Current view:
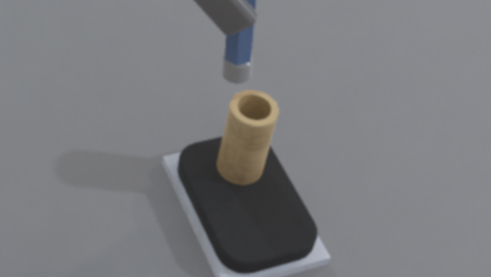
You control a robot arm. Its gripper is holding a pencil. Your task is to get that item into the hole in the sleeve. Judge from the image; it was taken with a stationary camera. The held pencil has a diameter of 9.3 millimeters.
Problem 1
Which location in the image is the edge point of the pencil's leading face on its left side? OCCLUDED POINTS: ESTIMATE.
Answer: (225, 74)
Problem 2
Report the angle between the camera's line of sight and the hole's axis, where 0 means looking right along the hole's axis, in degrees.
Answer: 44
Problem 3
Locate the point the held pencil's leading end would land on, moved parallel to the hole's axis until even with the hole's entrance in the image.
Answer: (224, 131)
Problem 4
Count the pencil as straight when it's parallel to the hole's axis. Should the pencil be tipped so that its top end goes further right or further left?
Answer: right
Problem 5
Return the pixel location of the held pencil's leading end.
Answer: (236, 75)
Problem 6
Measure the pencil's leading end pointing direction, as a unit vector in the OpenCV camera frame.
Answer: [0.02, 0.72, 0.69]
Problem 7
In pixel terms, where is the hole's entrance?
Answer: (254, 107)
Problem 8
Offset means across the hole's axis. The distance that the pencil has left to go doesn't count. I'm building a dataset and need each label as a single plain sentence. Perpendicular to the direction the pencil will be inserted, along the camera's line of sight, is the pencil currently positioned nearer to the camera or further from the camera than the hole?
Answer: It is positioned nearer to the camera.
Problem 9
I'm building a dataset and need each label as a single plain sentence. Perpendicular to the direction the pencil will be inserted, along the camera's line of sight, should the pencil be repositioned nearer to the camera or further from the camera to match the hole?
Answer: It should be repositioned further from the camera.
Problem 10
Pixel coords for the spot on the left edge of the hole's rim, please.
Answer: (237, 103)
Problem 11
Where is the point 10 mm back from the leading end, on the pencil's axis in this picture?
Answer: (238, 52)
